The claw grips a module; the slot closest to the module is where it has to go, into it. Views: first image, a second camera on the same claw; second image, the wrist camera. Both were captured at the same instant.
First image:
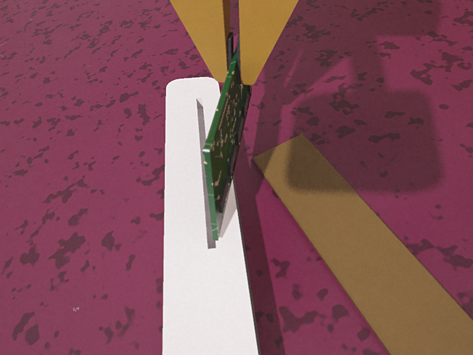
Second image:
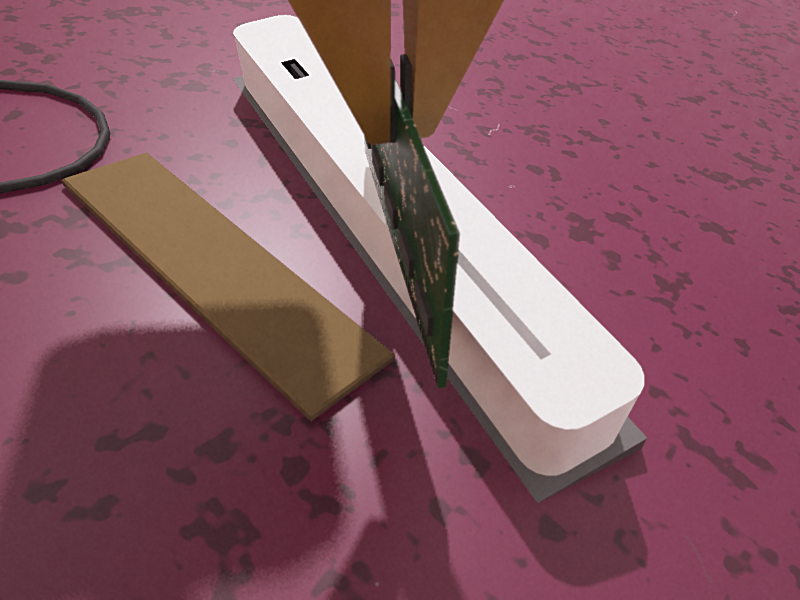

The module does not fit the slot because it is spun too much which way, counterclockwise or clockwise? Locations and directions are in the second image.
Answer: clockwise

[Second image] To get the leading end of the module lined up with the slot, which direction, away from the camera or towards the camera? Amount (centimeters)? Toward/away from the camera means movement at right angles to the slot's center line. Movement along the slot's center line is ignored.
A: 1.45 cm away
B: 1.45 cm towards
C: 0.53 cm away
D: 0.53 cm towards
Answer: C

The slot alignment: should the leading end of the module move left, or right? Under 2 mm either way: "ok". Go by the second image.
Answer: Right

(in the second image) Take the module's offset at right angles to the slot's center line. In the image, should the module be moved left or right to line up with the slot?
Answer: Right

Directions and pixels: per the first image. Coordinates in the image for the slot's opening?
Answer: [204, 159]

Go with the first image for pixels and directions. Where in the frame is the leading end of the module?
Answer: [235, 154]

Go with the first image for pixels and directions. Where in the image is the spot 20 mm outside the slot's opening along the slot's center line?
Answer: [199, 118]

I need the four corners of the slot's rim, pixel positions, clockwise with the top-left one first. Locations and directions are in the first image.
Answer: [196, 98], [202, 98], [216, 246], [207, 247]

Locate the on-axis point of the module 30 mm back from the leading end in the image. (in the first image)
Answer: [234, 85]

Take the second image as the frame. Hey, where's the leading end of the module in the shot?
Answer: [398, 249]

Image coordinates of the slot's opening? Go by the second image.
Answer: [445, 241]

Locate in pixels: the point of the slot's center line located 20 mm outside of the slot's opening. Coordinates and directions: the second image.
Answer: [449, 169]

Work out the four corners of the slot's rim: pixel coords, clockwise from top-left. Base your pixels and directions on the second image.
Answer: [367, 158], [376, 155], [550, 352], [539, 358]

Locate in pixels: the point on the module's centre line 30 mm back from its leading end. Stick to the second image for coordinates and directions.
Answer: [396, 133]

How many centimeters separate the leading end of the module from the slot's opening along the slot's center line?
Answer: 0.22 cm

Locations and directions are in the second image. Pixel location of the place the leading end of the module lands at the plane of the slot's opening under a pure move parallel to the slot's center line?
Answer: [398, 256]

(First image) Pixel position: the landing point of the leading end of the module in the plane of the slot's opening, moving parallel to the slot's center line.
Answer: [235, 158]
